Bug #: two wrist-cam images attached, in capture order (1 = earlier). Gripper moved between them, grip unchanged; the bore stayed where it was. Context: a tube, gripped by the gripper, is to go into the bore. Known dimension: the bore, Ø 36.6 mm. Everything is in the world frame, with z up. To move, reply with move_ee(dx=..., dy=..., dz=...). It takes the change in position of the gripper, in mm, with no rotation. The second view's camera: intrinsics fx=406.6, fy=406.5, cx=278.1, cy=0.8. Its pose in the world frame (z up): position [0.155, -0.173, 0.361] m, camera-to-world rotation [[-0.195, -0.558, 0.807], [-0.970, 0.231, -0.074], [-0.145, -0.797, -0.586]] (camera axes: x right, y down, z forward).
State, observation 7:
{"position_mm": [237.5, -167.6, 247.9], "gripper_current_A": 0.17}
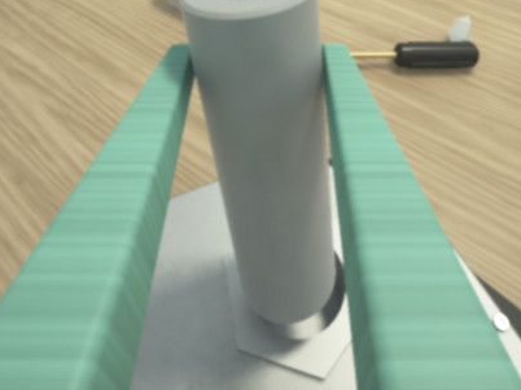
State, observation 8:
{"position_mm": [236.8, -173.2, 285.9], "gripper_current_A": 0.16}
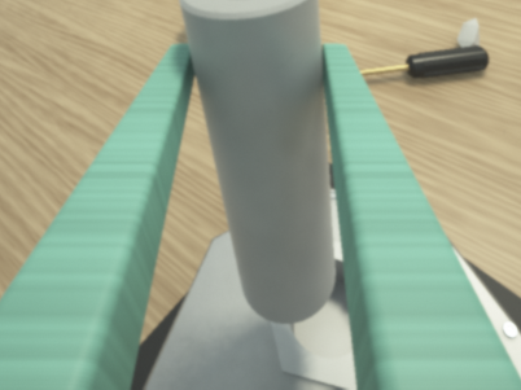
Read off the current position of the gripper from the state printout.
[236.8, -173.2, 285.9]
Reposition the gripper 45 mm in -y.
move_ee(dx=0.0, dy=-45.0, dz=0.0)
